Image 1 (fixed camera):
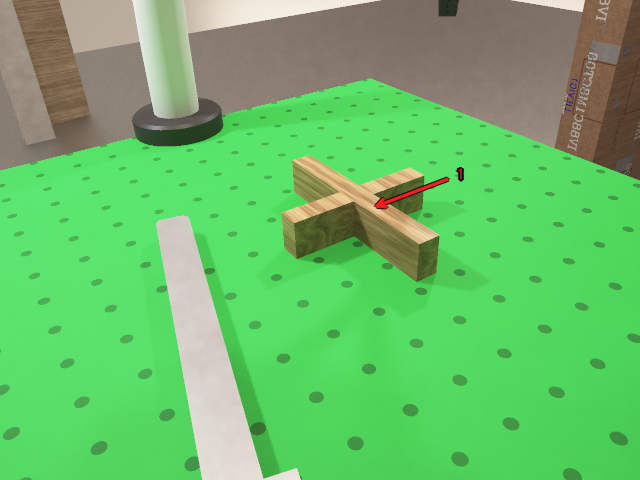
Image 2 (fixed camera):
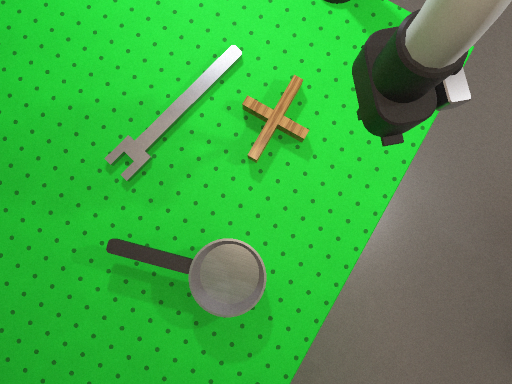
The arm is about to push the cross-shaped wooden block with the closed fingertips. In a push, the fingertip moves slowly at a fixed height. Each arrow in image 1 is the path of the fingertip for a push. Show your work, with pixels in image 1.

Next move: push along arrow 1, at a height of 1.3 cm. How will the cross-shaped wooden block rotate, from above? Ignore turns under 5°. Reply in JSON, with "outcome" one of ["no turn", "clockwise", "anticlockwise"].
Center of mass: (356, 210)
Path: (447, 179) to (377, 205)
Looking along the push, its line passes 0.1 cm left of the center of mass.
That leaves almost no lever to turn it.
Answer: {"outcome": "no turn"}
